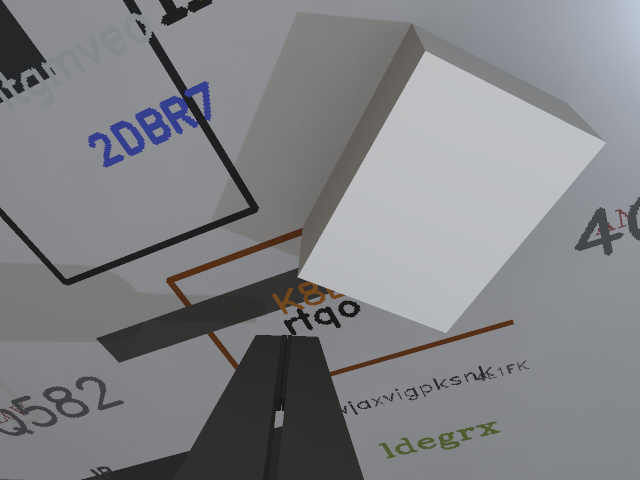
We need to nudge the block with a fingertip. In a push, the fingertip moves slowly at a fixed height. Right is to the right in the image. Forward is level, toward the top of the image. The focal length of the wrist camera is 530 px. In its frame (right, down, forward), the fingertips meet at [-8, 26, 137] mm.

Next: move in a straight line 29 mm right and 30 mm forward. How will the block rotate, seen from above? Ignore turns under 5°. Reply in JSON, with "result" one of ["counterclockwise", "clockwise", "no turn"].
{"result": "counterclockwise"}

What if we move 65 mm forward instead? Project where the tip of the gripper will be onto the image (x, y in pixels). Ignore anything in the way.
[275, 96]

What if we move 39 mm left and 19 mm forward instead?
[120, 281]
